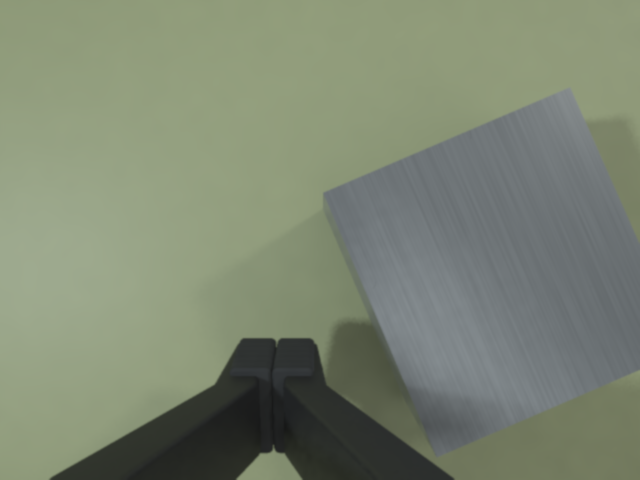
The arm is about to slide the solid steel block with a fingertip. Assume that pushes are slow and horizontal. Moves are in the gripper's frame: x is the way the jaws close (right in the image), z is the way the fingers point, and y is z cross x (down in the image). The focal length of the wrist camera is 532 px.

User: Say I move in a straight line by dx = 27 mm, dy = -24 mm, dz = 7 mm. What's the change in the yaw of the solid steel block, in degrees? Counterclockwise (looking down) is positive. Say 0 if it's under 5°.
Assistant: -17
